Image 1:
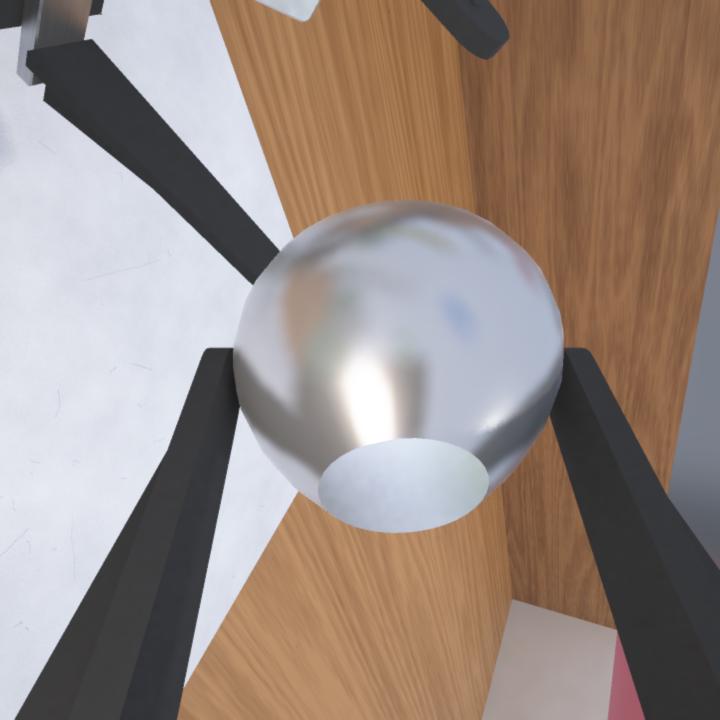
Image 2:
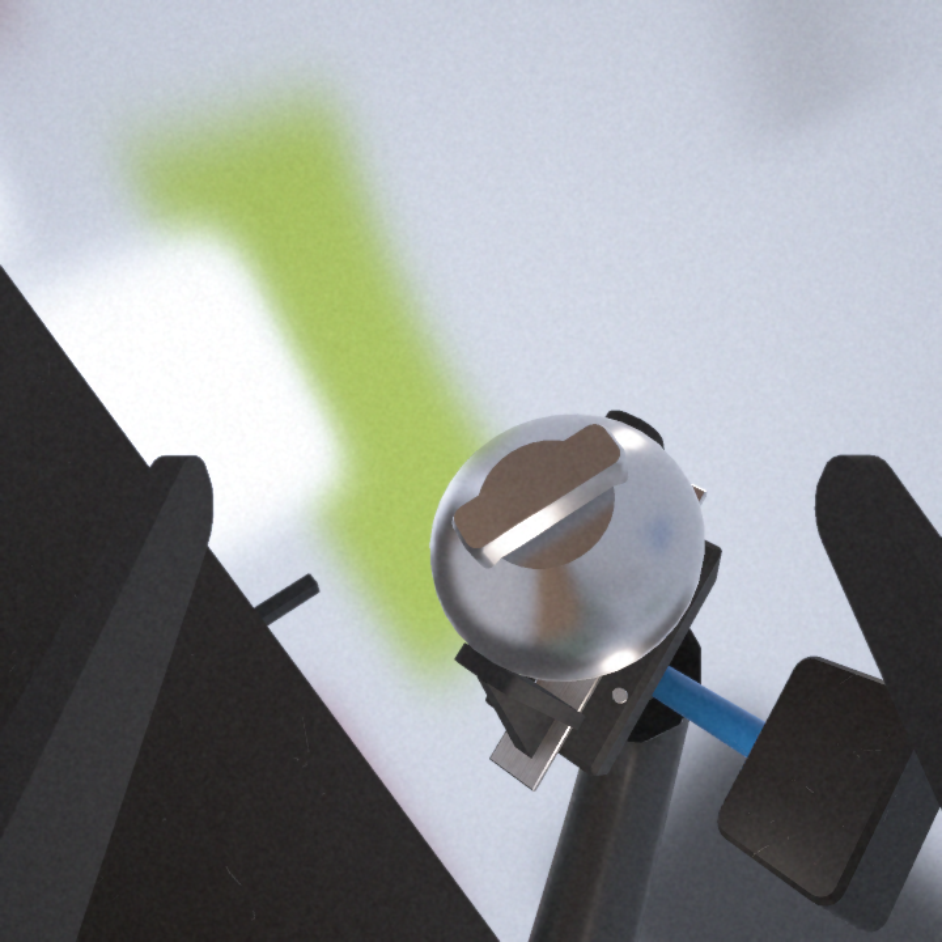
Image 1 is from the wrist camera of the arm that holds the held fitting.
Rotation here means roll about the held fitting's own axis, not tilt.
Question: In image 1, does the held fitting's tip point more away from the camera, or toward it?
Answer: Away
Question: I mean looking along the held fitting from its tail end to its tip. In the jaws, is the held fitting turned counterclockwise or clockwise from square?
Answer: Counterclockwise
